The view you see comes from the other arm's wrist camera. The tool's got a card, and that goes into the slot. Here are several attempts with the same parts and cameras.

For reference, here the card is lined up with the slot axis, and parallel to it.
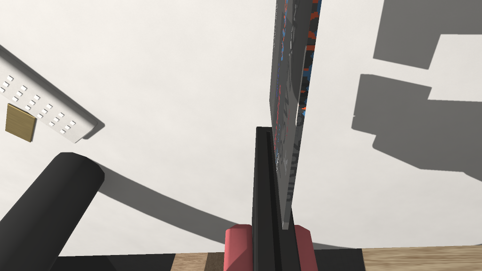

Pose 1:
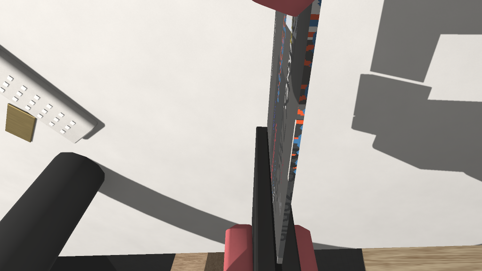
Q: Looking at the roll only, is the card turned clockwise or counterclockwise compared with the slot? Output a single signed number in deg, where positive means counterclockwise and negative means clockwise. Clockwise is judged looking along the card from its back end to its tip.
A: 0
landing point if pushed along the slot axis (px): [271, 179]

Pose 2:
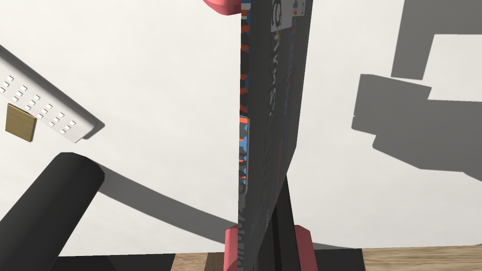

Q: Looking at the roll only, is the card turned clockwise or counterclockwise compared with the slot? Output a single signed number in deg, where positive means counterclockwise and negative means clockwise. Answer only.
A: -16
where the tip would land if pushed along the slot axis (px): [276, 203]

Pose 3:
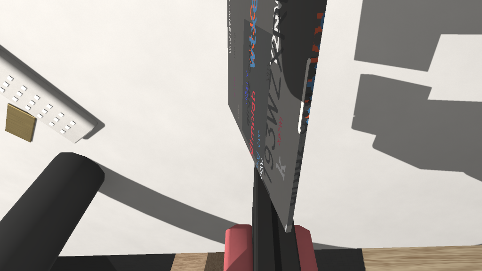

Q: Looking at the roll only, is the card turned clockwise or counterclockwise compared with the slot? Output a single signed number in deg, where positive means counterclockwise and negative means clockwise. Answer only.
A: 16
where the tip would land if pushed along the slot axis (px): [248, 179]
